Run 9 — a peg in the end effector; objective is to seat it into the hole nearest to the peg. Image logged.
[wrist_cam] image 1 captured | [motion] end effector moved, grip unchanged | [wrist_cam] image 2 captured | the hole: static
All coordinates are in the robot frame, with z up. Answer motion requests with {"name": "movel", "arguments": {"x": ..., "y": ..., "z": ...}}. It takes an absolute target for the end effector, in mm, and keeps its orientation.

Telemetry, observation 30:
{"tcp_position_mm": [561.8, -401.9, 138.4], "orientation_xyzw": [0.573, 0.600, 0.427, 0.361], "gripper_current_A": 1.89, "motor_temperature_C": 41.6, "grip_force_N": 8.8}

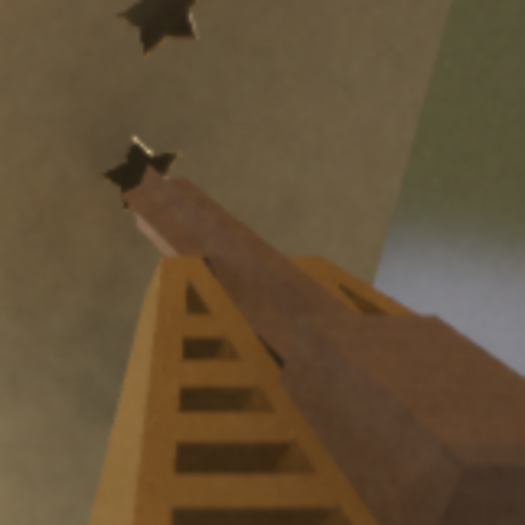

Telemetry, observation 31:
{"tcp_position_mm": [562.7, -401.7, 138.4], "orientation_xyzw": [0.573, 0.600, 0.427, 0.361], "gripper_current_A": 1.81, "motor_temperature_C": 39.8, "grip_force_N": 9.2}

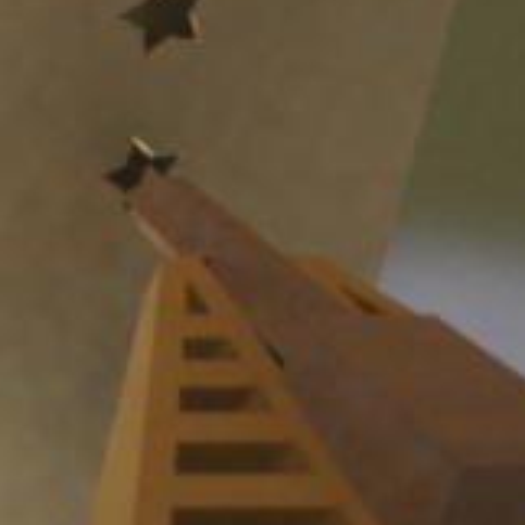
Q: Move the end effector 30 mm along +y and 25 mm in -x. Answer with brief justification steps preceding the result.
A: Now at [562.7, -401.7, 138.4]
Move by [-25.0, 30.0, 0.0]
x: 562.7 - 25.0 = 537.7
y: -401.7 + 30.0 = -371.7
z: 138.4 + 0.0 = 138.4
Answer: {"name": "movel", "arguments": {"x": 537.7, "y": -371.7, "z": 138.4}}
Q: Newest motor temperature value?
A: 39.8 C
